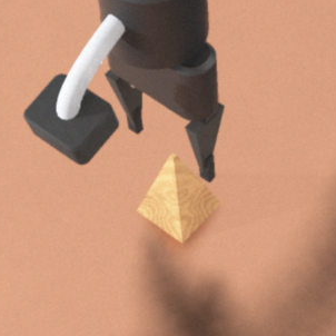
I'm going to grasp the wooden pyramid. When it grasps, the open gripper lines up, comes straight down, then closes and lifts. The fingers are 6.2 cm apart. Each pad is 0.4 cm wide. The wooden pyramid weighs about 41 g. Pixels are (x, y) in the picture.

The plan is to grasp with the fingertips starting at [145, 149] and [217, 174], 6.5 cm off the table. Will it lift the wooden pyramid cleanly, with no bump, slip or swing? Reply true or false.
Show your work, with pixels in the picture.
Way in: clear.
The fingers overlap it by 1.1 cm from their tips.
Width at the pads: 1.1 cm
Once gripped, the pads press on it about 20° from head-on.
Weight: about 41 g
Center of mass: [177, 193], 0.3 cm horizontally from the middle of where it's gripped
The pads can hold that.
Answer: true
